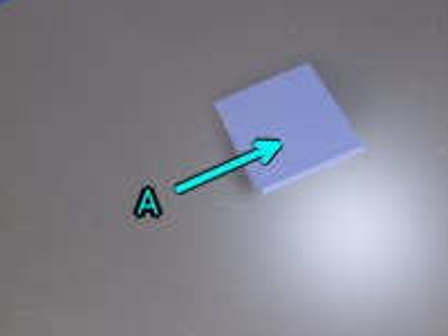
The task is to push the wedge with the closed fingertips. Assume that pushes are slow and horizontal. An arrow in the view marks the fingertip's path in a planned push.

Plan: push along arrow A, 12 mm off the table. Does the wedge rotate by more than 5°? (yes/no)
no
